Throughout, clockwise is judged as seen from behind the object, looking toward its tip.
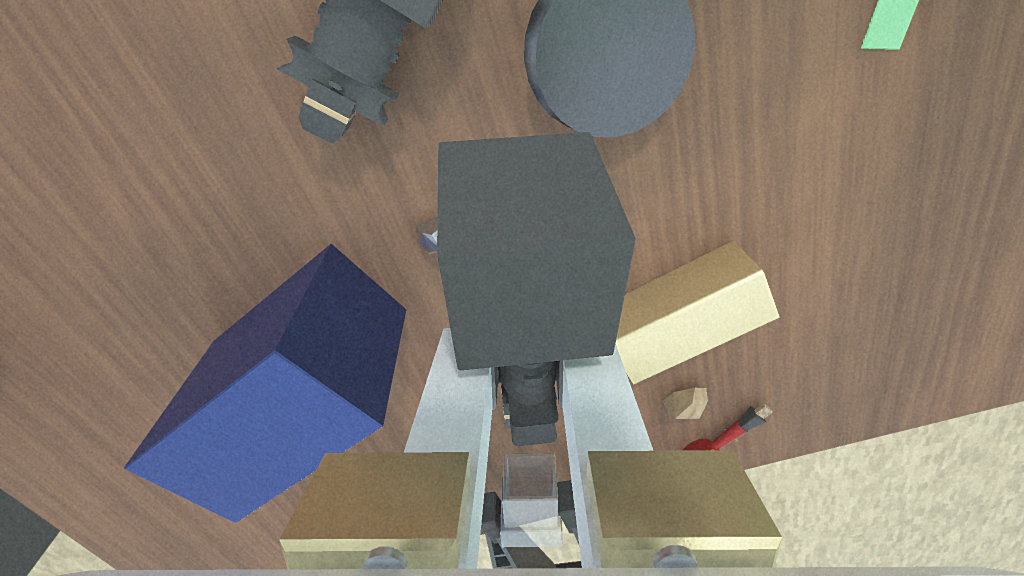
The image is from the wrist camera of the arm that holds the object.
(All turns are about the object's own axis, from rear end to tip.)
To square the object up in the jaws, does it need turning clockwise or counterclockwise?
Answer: clockwise
